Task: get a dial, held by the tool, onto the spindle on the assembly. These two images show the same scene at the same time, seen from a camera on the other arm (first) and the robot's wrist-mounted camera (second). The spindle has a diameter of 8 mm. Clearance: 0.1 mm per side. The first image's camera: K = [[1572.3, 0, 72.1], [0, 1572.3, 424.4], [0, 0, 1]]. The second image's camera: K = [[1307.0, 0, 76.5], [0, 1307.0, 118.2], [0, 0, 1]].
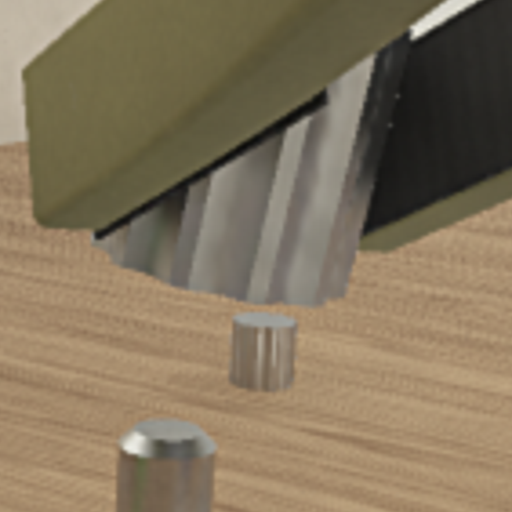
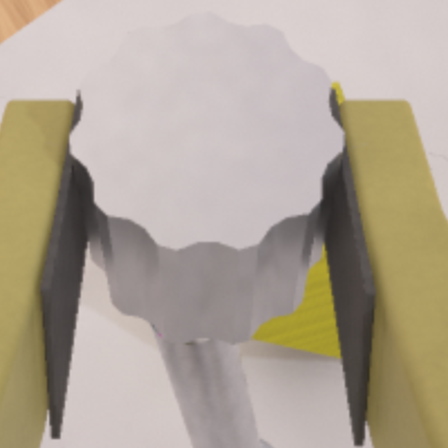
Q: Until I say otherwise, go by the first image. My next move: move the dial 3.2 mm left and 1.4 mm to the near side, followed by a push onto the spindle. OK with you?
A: Not yet. Swing the dial's tail end 9 degrees left, pivoting on its bottom. Then make that move, and push it straight on.
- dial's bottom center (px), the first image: (217, 265)
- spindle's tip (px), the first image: (168, 429)
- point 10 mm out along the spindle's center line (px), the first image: (174, 309)
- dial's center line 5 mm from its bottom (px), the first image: (231, 203)
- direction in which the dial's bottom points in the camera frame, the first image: [-0.19, 0.92, 0.34]
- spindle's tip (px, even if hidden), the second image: (186, 302)
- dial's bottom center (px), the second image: (204, 236)
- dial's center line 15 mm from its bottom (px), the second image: (205, 159)
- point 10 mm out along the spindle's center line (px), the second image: (171, 252)
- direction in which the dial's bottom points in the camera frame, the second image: [0.08, 0.48, 0.87]
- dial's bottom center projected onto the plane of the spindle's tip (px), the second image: (221, 305)
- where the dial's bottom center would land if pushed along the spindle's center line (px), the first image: (207, 426)
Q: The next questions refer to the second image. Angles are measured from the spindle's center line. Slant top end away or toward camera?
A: away
